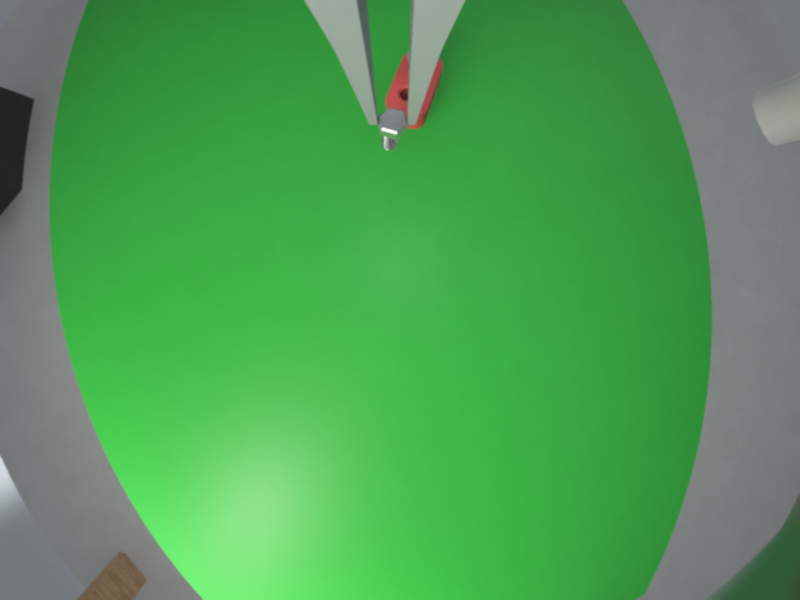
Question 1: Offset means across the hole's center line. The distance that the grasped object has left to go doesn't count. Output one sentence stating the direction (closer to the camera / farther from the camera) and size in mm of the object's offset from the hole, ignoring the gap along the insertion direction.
The object is 35.1 mm closer to the camera.

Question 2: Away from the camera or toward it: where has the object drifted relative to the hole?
Toward it

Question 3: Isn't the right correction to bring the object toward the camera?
No

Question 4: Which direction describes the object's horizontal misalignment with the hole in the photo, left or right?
Left

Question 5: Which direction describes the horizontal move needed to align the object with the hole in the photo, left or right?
Right

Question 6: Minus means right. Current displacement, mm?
10.4 mm

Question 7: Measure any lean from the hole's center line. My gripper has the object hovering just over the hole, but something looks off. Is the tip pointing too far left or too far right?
Too far left.

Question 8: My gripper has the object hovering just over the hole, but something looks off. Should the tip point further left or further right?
Further right.

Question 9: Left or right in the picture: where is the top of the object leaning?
Right
